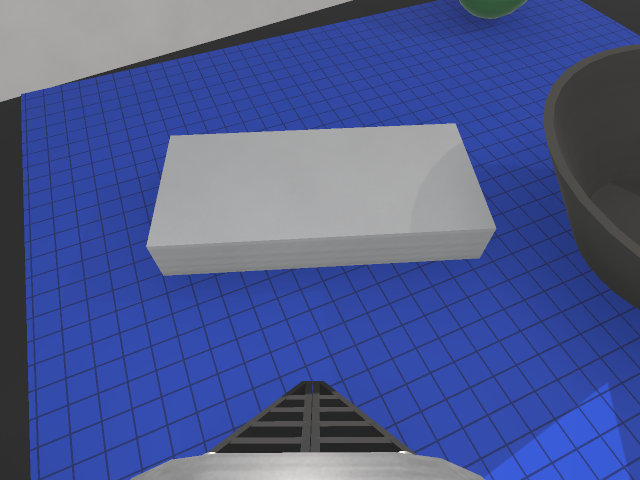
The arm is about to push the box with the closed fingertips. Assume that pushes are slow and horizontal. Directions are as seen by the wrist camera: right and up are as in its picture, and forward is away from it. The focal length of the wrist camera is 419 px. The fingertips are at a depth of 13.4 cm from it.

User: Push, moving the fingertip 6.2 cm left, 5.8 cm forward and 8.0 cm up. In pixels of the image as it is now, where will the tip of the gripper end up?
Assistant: (180, 167)

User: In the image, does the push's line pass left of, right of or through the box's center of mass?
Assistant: Left of it

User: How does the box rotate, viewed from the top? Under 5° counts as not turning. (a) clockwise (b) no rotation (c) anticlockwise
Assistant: a

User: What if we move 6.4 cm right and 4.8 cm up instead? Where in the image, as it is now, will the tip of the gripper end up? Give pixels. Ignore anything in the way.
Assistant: (512, 235)

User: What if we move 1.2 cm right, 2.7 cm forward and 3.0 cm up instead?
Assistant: (344, 283)

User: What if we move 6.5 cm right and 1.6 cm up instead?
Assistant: (515, 337)
